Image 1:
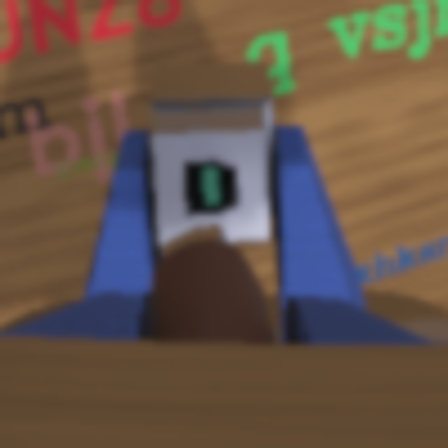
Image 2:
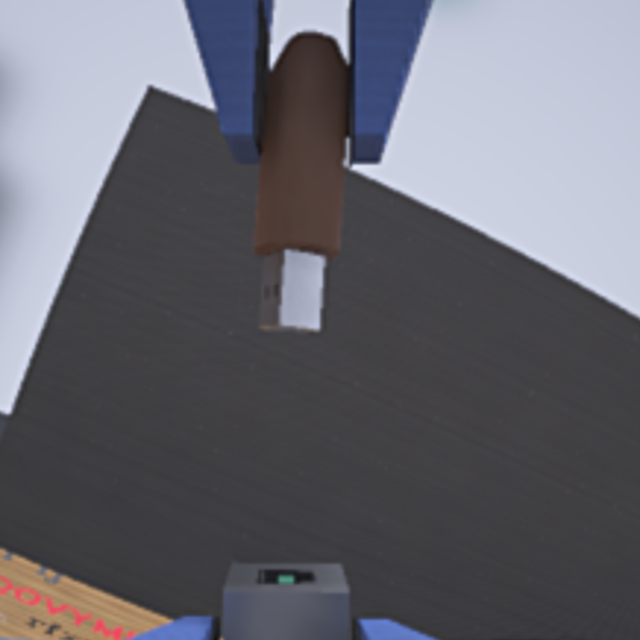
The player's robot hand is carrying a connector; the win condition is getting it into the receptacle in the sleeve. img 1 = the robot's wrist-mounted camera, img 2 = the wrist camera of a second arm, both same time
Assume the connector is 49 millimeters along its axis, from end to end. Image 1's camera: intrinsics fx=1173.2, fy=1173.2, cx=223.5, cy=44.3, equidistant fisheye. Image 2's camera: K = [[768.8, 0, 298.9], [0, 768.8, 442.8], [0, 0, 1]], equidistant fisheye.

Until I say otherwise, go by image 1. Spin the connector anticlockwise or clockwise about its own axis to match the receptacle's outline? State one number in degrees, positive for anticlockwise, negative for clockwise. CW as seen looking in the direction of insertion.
-25
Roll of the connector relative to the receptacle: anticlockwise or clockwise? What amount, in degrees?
25° anticlockwise
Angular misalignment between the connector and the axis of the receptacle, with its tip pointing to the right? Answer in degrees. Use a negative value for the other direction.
-3
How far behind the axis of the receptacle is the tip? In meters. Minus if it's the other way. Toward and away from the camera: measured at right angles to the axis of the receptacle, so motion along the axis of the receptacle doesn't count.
-0.005
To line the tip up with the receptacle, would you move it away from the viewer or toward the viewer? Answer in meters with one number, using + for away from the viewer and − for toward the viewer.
0.005
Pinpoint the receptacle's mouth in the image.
(211, 187)
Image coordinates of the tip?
(205, 253)
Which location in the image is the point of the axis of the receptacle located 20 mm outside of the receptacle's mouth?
(209, 234)
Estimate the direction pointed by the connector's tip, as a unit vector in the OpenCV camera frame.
[-0.05, -0.22, 0.97]
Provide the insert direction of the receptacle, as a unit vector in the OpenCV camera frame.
[0.01, -0.22, 0.98]
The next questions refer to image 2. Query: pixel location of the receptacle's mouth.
(286, 576)
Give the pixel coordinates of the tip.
(290, 330)
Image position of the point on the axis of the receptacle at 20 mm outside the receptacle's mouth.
(288, 446)
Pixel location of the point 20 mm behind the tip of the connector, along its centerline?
(299, 206)
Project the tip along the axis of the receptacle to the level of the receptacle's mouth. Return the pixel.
(286, 570)
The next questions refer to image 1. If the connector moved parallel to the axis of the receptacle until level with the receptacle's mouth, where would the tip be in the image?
(210, 160)
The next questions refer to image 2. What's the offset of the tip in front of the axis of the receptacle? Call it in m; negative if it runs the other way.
-0.005
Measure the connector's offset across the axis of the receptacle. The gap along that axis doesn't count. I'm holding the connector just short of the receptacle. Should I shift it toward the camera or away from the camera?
I should shift it toward the camera.
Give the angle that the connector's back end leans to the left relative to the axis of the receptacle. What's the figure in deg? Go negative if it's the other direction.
-3
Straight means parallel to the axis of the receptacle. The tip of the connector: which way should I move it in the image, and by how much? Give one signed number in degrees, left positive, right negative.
-3°
